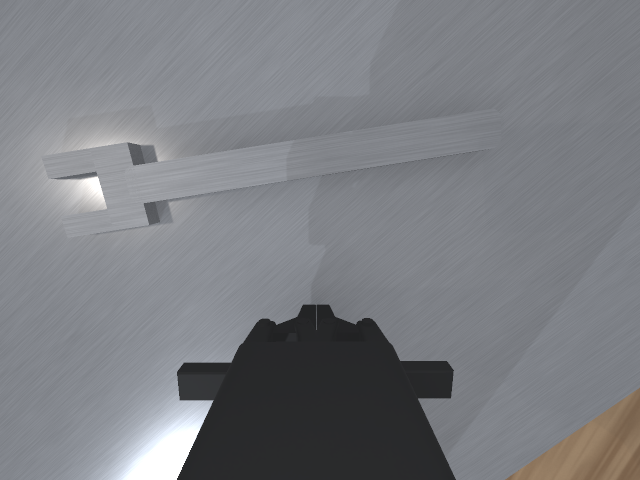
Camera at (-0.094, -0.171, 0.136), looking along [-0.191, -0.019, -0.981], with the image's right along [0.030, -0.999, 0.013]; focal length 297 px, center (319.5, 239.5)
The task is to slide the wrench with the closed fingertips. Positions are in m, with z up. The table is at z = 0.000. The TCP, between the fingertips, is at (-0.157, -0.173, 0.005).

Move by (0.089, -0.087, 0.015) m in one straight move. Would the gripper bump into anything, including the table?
No.
